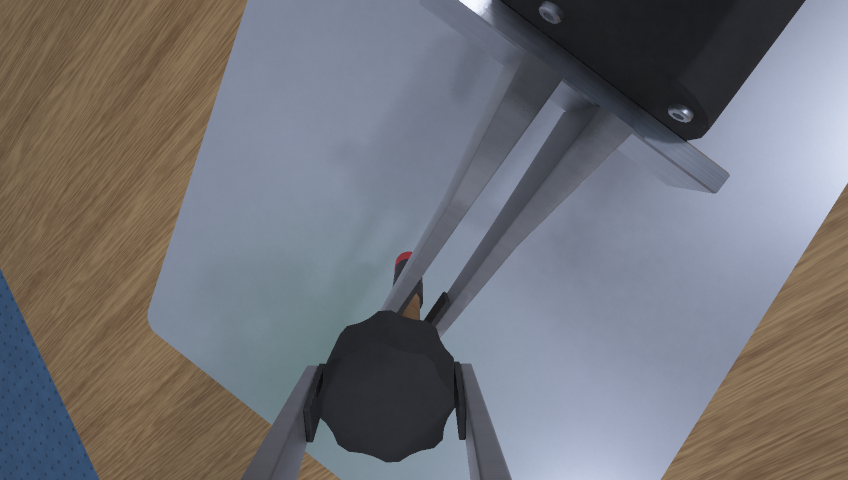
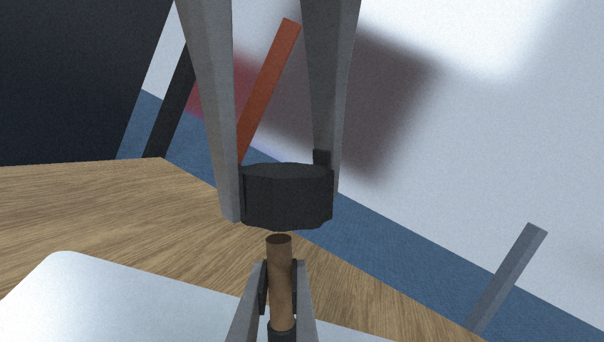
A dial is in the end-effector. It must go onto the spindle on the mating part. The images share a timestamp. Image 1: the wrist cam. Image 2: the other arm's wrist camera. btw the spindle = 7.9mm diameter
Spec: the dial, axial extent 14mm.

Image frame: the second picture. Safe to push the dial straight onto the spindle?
No. Tilt the dial's back end 3.2 deg left and 2.6 deg towards the camera, pivoting on its leading end. Move the dial 0.23 cm left and 0.09 cm towards the camera. Then push it straight on.
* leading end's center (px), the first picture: [392, 365]
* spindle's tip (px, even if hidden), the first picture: [404, 351]
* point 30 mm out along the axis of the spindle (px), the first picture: [399, 435]
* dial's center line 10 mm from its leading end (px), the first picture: [386, 392]
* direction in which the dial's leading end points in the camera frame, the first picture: [0.06, -0.30, 0.95]
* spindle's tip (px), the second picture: [278, 238]
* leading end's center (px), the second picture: [285, 215]
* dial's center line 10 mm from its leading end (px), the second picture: [285, 183]
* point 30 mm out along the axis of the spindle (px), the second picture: [274, 140]
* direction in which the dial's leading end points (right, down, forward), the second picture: [-0.03, 0.98, 0.17]
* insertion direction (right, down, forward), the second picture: [0.03, 0.97, 0.22]
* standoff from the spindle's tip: 0.70 cm
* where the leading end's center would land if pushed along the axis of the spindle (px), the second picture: [286, 236]
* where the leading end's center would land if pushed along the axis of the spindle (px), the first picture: [394, 350]
